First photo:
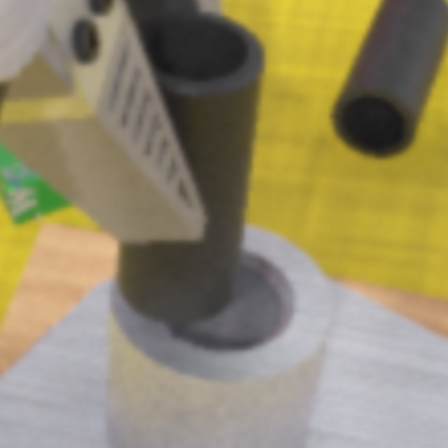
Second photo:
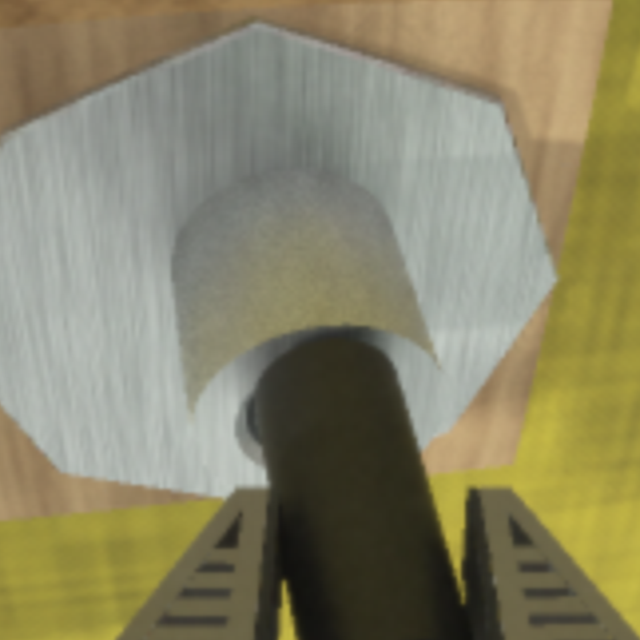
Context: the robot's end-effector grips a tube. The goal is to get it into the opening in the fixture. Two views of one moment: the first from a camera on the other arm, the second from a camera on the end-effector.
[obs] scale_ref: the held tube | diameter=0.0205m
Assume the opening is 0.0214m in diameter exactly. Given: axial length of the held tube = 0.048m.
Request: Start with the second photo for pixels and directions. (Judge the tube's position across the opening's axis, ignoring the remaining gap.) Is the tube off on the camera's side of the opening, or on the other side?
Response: the camera's side
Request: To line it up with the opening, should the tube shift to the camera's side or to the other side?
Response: the other side
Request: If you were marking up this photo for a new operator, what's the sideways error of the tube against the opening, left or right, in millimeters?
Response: Right, 1.7 mm
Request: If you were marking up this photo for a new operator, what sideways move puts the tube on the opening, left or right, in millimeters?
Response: Left, 1.7 mm
